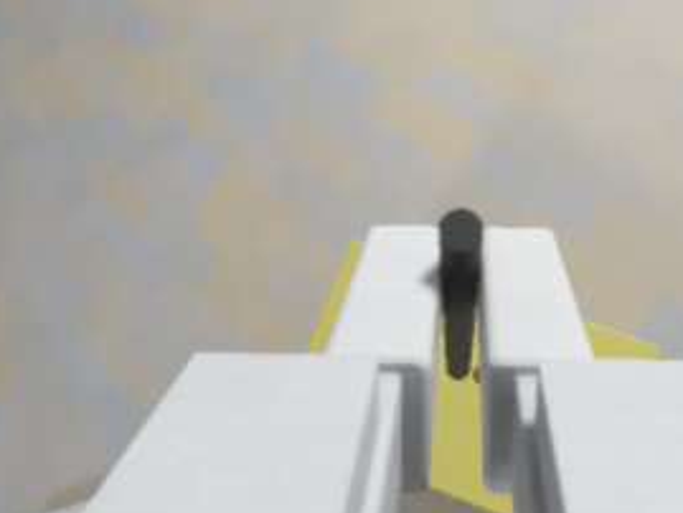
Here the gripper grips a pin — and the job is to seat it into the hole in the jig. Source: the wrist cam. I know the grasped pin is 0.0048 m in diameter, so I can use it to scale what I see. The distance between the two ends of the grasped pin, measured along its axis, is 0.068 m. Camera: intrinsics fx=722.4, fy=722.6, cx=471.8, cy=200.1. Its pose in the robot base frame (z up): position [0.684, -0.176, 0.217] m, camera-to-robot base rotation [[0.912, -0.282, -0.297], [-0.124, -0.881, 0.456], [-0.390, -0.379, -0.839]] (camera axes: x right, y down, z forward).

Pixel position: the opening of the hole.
(483,374)
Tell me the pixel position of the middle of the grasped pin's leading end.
(458,367)
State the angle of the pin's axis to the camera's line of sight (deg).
12°
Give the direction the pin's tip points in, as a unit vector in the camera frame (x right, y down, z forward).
[-0.02, 0.42, 0.91]
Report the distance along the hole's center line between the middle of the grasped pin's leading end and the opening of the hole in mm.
Can't tell exactly from nearly end-on: roughly 36 to 55 mm. A side view would help.
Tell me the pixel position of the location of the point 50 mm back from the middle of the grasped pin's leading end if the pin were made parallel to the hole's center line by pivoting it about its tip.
(427,341)
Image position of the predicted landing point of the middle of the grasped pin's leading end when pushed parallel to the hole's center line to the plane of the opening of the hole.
(472,379)
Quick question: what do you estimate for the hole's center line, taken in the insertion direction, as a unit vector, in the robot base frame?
[-0.31, 0.18, -0.93]
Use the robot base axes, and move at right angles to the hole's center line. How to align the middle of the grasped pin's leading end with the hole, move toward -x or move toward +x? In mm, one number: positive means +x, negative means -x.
2.7
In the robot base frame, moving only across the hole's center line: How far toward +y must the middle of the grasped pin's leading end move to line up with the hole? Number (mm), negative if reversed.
0.9
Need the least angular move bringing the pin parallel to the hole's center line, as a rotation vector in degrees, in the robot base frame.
[7, -6, -3]
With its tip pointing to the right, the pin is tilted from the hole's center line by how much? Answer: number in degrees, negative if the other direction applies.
-5
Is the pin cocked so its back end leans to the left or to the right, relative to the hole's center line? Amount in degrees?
right, 5°
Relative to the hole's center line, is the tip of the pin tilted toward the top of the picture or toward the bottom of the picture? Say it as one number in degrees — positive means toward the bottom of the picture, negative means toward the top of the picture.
8
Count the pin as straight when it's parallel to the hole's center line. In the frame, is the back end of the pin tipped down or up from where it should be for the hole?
up
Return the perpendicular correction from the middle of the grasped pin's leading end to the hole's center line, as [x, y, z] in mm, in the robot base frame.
[2.7, 0.9, -0.7]
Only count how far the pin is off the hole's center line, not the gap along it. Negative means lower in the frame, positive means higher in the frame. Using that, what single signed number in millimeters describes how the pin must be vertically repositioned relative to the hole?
+1.3 mm
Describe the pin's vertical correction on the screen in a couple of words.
Move it up
